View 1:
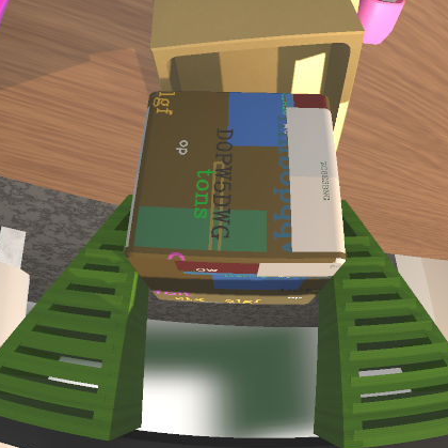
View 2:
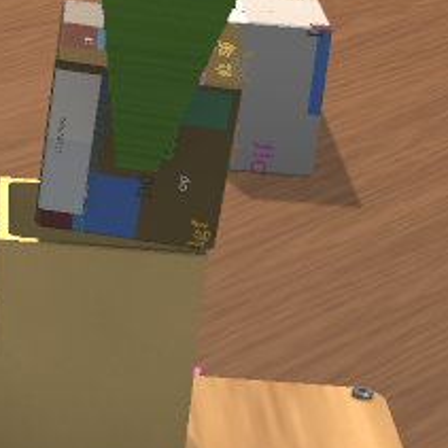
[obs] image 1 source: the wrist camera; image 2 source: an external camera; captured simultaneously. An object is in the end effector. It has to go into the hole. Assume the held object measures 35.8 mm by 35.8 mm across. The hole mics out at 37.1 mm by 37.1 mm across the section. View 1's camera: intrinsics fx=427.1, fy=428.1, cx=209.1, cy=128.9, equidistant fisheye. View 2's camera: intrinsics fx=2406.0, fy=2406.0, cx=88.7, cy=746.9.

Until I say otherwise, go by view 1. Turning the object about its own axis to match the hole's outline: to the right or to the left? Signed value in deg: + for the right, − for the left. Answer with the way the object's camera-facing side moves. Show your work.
Across its leading end, its midline runs from (163, 138) to (313, 141)
Matched to the hole, that would run from (163, 140) to (314, 139)
So it's rolled about 3° to the right
So: -3
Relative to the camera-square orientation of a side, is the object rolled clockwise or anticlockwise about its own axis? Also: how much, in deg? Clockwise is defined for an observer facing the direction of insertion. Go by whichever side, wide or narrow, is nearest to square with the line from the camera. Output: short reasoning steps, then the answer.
Across its leading end, its midline runs from (163, 138) to (313, 141)
Square to the camera, that would run from (163, 138) to (313, 141)
So it's rolled about 0°
So: 0°
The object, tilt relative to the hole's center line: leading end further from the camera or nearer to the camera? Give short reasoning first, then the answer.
If it were straight, the object would be seen about 55° from end-on
It's seen about 57° from end-on
Its tail end leans 57 - 55 = 2° further from the camera, so its leading end points nearer to the camera
So: nearer
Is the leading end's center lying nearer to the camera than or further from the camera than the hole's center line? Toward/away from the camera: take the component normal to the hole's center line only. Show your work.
View 1: leading end at (238, 140), hole at (260, 109)
View 2: leading end at (125, 203), hole at (99, 214)
Let g be the gap along the axis, d the offset away from view 1's camera, and s the offset to the right in view 1
s ≈ -5.8 mm
In view 1 it looks 6.2 mm out along the axis: 0.78 g + 0.63 d + 0.02 s = 6.2
In view 2 it looks 5.1 mm across the axis (right is positive): 0.99 d - 0.11 s = 5.1
Solving: g = 4.5 mm, d = 4.5 mm
So: further
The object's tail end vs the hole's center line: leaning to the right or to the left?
left
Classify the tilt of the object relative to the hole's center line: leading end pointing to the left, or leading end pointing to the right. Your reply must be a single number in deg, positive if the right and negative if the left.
6
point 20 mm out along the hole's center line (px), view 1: (271, 187)
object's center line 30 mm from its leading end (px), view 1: (234, 269)
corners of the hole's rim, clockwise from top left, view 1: (164, 57), (352, 41), (329, 147), (189, 160)
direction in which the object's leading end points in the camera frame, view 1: [0.06, -0.83, 0.56]
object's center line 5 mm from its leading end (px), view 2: (129, 179)
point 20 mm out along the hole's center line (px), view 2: (108, 117)
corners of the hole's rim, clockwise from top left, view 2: (8, 180), (183, 194), (195, 251), (8, 236)
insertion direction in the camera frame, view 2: [-0.09, 0.86, 0.50]
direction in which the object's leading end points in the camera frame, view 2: [-0.13, 0.80, 0.58]
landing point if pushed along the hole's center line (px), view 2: (123, 225)
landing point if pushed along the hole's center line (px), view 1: (236, 124)
